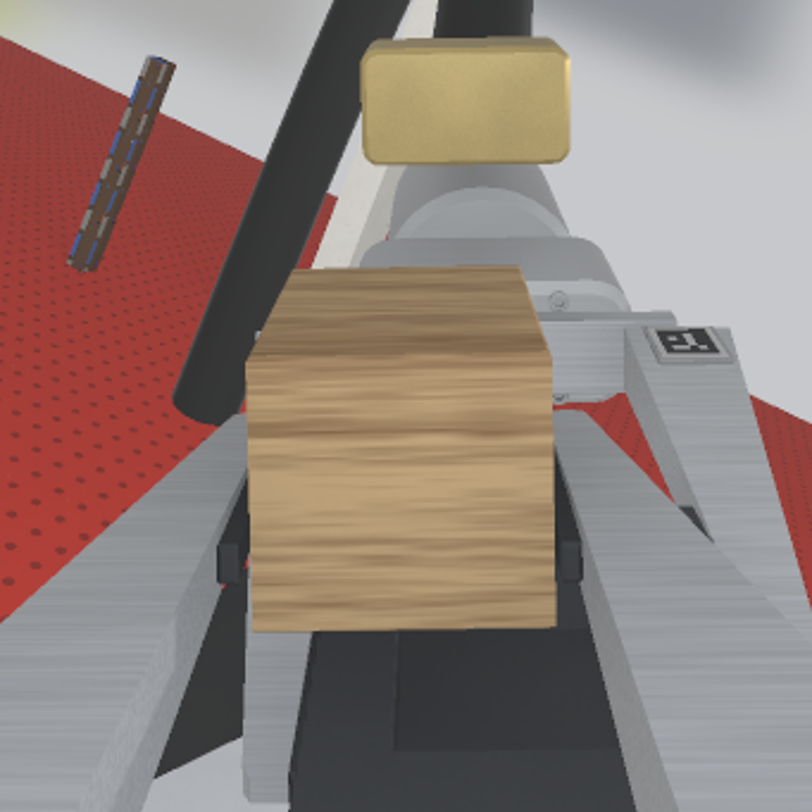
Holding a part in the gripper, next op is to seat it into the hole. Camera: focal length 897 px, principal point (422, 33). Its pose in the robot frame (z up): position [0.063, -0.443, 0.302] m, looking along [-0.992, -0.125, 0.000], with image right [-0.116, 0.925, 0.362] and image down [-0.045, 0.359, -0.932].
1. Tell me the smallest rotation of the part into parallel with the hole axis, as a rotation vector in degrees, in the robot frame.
[0, 0, 0]

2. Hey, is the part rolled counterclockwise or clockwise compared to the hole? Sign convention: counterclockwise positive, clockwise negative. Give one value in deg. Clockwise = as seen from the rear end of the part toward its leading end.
0

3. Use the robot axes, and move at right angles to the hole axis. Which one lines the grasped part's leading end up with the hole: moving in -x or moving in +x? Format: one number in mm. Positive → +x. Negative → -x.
-1.7

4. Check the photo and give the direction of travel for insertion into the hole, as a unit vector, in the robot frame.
[-0.08, 0.37, -0.93]

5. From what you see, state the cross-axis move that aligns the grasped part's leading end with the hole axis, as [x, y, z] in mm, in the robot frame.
[-1.7, 17.0, 6.9]

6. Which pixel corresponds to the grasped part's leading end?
(407, 541)

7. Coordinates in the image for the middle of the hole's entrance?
(545, 625)

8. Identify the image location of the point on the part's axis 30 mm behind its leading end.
(403, 323)

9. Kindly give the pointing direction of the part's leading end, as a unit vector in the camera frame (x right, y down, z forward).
[0.02, 1.00, 0.03]

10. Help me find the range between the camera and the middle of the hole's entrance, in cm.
14.7 cm

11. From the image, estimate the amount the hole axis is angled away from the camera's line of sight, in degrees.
55 degrees

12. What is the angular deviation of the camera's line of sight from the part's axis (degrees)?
59 degrees

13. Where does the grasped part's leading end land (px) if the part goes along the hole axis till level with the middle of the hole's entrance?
(409, 625)

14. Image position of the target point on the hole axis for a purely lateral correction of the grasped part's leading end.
(544, 541)
